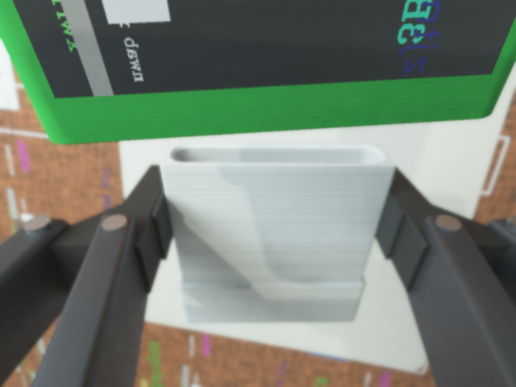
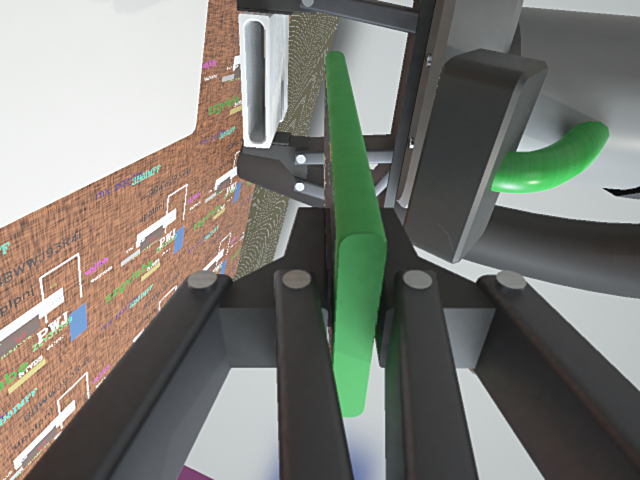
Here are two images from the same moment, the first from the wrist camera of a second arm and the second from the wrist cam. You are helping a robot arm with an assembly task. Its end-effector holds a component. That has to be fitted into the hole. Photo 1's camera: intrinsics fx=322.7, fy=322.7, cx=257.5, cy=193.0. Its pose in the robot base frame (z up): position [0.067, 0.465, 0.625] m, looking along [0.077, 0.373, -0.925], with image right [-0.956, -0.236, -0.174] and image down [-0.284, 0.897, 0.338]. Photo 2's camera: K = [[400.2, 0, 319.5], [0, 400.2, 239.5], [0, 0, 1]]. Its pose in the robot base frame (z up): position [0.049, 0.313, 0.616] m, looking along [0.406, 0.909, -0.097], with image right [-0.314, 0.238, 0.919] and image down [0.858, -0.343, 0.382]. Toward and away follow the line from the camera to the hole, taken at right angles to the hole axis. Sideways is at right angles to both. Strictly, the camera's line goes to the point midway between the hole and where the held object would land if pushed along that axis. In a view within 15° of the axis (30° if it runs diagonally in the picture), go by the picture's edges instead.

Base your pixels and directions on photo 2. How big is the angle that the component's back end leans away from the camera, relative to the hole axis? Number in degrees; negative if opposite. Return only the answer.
+1
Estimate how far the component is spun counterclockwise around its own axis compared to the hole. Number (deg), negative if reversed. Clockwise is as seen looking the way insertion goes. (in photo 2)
+3
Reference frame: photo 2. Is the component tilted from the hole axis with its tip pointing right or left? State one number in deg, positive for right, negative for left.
-4
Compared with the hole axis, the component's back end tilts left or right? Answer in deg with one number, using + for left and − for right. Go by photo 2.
-4
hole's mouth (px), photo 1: (277,153)
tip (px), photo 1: (275,118)
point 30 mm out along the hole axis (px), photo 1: (285,11)
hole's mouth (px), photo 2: (255,87)
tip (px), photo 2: (333,119)
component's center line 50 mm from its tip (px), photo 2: (339,184)
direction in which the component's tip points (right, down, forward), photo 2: [-0.01, -0.61, 0.79]
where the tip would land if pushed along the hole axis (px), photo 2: (334,102)
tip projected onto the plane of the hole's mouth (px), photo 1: (268,257)
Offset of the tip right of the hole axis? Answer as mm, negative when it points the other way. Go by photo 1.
-0.7
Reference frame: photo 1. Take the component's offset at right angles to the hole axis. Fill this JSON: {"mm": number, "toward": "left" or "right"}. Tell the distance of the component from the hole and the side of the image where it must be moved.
{"mm": 0.7, "toward": "right"}
